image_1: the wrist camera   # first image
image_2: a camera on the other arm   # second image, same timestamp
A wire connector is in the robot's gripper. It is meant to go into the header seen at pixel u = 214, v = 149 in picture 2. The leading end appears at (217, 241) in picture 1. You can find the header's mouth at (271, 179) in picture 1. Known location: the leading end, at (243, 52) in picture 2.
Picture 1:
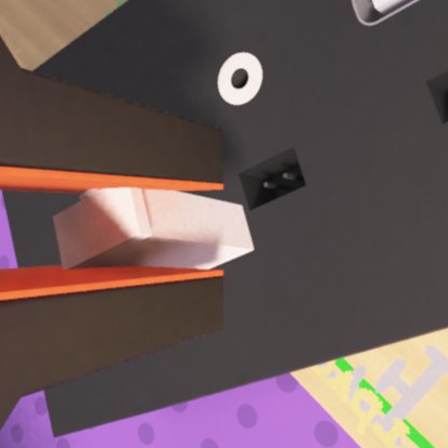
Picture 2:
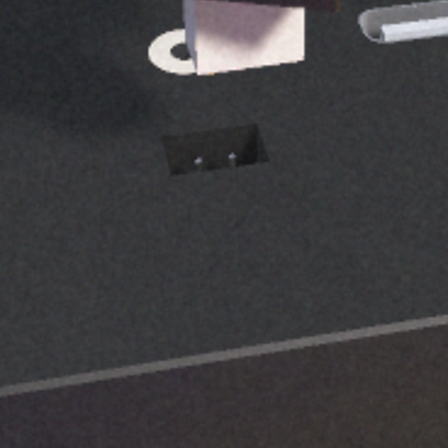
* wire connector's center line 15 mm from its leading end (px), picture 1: (149, 232)
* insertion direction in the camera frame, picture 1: [0.60, 0.04, 0.80]
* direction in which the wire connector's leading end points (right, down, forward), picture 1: [0.61, 0.10, 0.78]
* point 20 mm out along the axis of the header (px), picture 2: (212, 16)
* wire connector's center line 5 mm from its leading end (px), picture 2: (243, 13)
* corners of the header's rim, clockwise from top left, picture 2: (160, 136), (256, 123), (270, 161), (171, 176)
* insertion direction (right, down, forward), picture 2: [0.01, 0.80, 0.60]
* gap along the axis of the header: 24 mm
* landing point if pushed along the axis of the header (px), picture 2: (244, 218)
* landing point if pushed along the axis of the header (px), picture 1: (297, 244)

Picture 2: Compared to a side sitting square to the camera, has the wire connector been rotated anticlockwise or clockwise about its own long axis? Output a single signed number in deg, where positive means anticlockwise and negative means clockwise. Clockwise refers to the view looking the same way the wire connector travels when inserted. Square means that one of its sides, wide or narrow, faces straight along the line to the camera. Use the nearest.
12

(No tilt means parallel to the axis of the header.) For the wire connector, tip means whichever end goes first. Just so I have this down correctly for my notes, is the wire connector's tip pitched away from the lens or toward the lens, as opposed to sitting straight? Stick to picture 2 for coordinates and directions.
Toward

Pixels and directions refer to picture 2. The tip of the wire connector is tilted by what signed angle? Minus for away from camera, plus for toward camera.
+4°

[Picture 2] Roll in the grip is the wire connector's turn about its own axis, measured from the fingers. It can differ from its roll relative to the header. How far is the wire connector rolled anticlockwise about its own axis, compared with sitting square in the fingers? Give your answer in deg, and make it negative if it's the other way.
22

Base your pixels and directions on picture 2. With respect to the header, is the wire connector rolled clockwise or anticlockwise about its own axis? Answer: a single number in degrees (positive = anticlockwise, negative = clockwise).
1

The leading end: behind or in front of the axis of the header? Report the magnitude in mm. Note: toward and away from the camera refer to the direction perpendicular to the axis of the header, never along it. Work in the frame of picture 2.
12 mm in front

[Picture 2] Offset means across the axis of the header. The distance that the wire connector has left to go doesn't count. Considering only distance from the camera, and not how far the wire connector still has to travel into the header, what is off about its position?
It is too close to the camera

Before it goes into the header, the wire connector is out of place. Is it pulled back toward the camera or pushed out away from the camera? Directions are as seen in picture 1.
Pulled back

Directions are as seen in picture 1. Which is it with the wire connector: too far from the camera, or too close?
Too close to the camera, 7 mm.
